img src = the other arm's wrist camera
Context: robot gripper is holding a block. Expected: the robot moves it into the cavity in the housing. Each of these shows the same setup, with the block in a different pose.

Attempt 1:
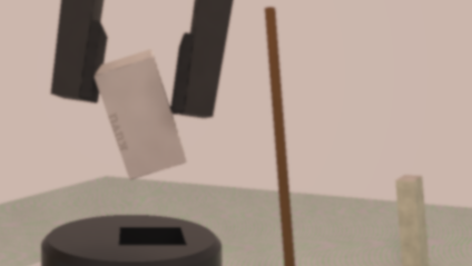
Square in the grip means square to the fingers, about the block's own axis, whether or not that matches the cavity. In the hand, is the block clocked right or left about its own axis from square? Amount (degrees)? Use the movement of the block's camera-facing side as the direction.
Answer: 4° right
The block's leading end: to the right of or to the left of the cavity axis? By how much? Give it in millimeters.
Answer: 1 mm right
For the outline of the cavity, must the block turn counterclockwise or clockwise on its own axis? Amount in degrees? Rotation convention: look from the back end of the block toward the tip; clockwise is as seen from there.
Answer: 2° counterclockwise
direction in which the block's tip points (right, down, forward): [0.31, 0.94, 0.16]
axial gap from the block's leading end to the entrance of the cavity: 19 mm

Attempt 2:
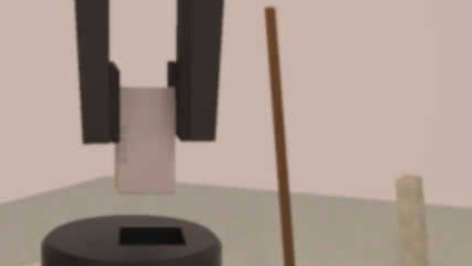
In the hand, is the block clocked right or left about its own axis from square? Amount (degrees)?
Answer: 0°
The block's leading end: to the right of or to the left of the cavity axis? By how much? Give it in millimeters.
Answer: 2 mm left
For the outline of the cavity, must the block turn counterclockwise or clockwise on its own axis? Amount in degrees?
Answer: 6° clockwise
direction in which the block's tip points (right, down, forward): [-0.01, 0.99, -0.12]
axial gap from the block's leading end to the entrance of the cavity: 10 mm

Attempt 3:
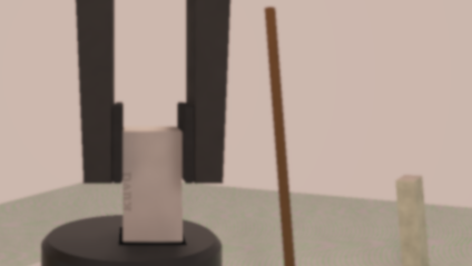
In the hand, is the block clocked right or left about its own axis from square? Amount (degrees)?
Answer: 0°
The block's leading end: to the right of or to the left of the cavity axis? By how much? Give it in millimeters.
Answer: 0 mm
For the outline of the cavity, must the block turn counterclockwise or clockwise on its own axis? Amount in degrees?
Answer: 0°
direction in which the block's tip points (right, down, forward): [0.00, 1.00, -0.02]
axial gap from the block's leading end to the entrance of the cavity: 0 mm

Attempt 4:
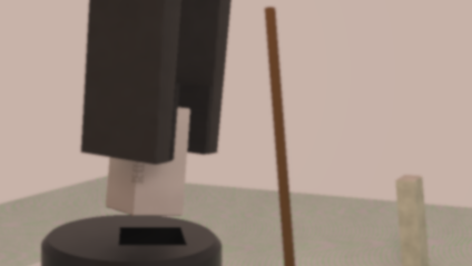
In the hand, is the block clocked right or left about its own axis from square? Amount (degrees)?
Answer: 30° left
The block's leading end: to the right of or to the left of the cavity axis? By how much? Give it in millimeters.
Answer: 2 mm left
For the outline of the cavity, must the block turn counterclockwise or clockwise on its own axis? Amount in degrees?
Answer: 30° clockwise
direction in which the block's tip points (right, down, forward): [-0.08, 0.99, -0.12]
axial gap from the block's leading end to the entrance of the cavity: 6 mm

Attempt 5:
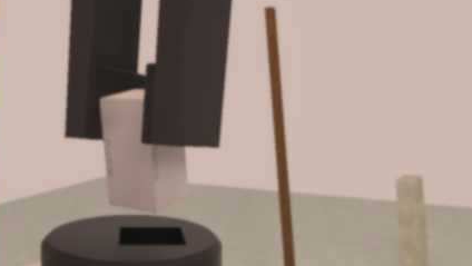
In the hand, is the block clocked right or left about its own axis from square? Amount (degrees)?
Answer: 0°
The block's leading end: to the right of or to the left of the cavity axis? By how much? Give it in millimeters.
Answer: 1 mm left
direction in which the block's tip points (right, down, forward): [0.08, 0.99, 0.10]
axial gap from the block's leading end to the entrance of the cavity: 9 mm
